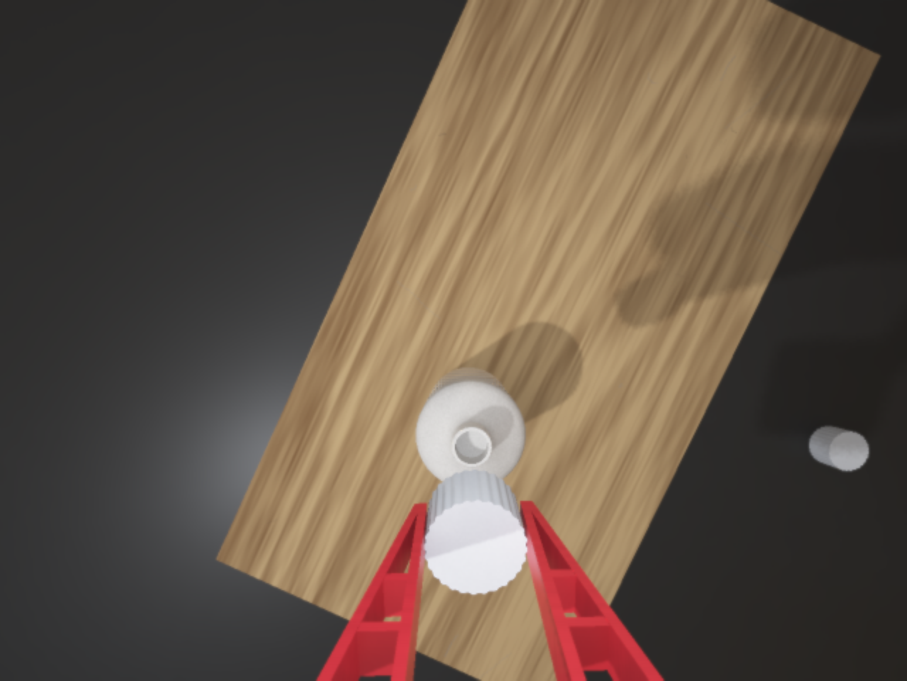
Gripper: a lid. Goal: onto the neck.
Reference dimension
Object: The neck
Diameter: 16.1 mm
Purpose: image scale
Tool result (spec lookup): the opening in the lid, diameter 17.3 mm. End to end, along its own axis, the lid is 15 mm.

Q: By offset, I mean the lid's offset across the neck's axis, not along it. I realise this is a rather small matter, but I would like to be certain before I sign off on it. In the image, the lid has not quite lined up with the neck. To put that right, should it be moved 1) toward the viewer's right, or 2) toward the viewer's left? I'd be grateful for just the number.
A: 1
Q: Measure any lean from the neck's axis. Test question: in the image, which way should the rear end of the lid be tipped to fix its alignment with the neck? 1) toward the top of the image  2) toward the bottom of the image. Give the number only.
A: 1
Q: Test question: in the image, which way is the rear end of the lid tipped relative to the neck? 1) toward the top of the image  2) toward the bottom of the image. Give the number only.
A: 2
